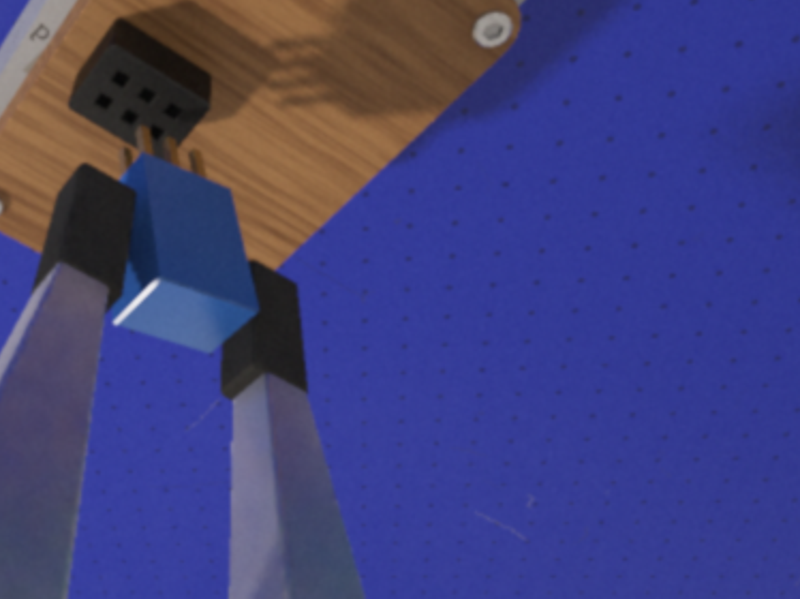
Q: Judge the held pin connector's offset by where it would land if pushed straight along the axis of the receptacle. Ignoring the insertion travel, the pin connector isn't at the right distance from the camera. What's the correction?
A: Bring it closer to the camera.
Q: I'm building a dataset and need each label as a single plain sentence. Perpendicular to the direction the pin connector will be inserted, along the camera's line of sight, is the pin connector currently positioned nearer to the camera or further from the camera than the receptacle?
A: It is positioned further from the camera.
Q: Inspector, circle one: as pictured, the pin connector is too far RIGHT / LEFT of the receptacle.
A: Right
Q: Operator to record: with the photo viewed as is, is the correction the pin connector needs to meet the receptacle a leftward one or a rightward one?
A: Leftward
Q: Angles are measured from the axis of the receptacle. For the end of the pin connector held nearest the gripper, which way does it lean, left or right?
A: right
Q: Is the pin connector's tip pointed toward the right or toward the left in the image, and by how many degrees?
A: Toward the left, 11°
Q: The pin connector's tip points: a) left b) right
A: a
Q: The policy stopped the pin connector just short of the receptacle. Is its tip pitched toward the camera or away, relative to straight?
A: Its tip is pitched toward the camera.
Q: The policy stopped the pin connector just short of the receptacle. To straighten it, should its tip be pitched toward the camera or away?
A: Its tip should be pitched away from the camera.
